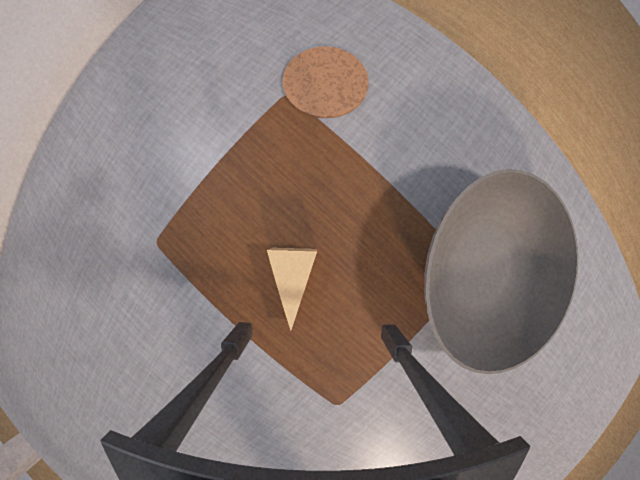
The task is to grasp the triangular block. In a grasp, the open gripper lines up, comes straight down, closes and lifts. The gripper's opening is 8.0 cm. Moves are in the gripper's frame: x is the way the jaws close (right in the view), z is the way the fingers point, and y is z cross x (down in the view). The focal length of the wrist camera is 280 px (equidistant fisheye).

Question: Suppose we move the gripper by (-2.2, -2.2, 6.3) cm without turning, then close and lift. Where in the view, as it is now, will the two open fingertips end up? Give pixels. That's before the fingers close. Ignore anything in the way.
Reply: (244, 277) and (340, 279)

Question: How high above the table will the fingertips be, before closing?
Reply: 3.8 cm

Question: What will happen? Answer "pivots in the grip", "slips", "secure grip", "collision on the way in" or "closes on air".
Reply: closes on air

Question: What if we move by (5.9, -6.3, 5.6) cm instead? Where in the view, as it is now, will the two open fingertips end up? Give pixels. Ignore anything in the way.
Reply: (342, 230) and (436, 232)

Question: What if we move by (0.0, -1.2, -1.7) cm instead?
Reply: (244, 320) and (389, 322)
